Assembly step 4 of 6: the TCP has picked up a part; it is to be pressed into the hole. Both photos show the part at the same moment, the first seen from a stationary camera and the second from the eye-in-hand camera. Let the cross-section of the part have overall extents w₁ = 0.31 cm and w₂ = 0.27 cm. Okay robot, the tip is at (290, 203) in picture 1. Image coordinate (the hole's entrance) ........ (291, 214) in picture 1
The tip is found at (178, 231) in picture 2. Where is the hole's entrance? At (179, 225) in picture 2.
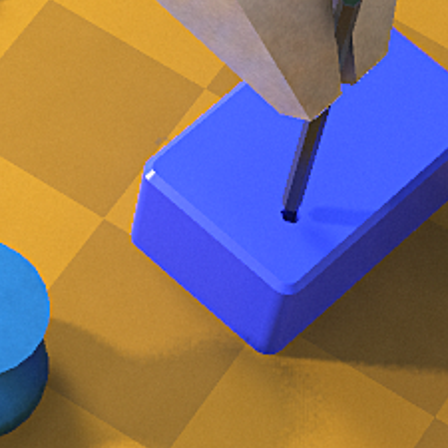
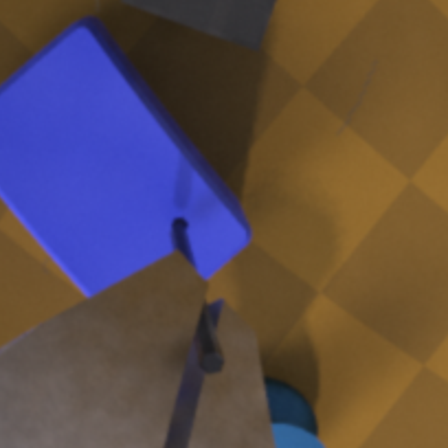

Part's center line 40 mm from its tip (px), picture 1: (335, 49)
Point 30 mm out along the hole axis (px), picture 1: (327, 99)
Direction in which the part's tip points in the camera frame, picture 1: [-0.02, 0.36, 0.93]
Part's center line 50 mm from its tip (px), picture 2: (210, 357)
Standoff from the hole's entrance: 2.3 mm
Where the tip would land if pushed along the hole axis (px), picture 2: (177, 227)
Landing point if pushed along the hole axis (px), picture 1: (288, 212)
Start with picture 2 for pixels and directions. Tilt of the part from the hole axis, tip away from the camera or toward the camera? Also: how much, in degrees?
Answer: Toward, 1 degree
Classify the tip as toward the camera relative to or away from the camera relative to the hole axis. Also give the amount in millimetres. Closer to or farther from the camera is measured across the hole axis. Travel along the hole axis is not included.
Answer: Away, 0.3 mm
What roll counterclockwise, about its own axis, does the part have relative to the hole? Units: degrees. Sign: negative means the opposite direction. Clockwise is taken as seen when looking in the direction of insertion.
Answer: 0
